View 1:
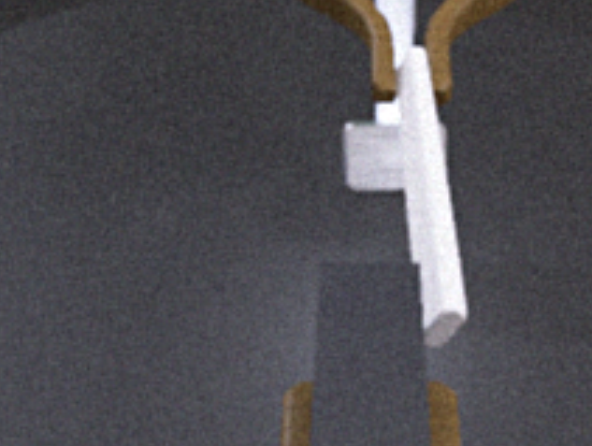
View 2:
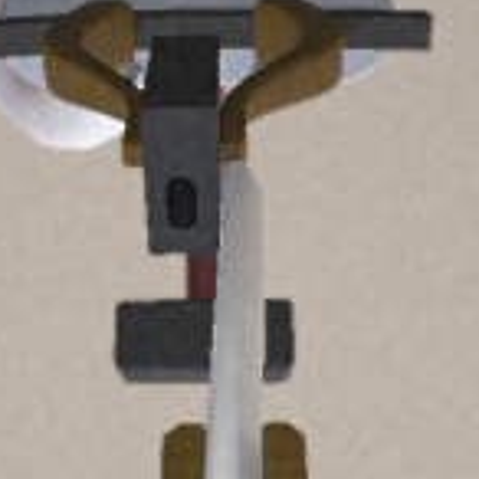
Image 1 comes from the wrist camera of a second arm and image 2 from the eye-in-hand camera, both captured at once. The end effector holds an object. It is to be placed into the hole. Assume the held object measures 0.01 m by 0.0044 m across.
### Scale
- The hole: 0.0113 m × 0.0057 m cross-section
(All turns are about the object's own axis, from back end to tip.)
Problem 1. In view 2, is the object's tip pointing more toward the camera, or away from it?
away
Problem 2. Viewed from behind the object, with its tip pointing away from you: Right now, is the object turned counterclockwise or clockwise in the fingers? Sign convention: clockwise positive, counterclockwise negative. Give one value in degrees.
-26.5
